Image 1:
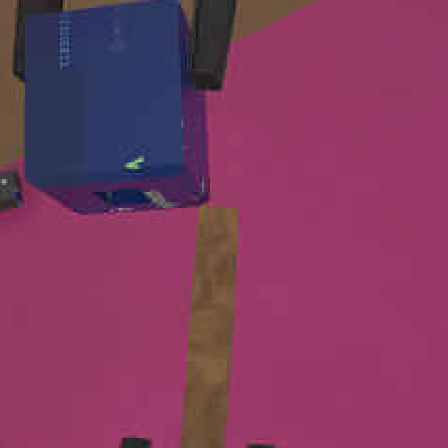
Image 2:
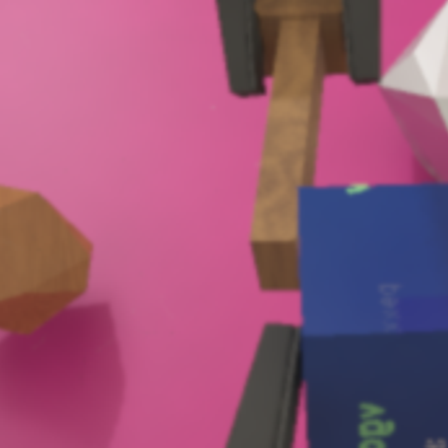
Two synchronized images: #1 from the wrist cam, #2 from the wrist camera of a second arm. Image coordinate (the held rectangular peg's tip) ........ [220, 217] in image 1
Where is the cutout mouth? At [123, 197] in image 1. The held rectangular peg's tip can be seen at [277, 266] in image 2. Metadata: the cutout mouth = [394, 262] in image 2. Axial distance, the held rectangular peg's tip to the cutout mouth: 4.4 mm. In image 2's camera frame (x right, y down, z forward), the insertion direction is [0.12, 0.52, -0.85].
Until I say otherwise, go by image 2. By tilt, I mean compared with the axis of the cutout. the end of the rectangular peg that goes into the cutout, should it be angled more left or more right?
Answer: right
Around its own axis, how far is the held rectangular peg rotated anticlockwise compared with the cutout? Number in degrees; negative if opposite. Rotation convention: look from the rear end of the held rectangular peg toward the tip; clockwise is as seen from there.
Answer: -5.0
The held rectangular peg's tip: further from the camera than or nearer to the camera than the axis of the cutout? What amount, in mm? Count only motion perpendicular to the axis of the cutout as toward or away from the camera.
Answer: Further, 2.8 mm
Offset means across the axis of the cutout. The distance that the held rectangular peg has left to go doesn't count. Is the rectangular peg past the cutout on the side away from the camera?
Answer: Yes
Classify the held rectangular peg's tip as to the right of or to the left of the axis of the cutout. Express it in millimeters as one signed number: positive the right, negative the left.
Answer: -17.4
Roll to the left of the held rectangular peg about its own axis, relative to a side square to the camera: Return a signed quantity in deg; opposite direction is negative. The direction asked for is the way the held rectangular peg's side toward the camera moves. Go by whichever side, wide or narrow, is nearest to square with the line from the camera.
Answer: +11.7
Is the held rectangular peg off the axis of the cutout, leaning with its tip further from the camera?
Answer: Yes
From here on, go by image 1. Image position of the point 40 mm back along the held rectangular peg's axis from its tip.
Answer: [203, 434]
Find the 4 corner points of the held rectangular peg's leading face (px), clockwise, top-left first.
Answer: [199, 204], [238, 206], [239, 228], [203, 227]
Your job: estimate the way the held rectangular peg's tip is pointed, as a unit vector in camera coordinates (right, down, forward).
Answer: [0.07, -0.96, 0.26]
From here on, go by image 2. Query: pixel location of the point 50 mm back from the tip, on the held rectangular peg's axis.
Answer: [302, 57]
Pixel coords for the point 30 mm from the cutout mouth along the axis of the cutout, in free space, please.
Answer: [379, 151]
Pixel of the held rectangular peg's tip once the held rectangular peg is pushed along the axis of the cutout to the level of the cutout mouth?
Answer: [277, 285]
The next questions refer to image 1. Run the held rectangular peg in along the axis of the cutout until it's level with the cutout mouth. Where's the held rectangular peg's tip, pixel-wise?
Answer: [219, 194]
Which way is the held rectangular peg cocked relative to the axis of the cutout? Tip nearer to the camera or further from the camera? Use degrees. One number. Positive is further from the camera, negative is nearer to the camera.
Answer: +9.3
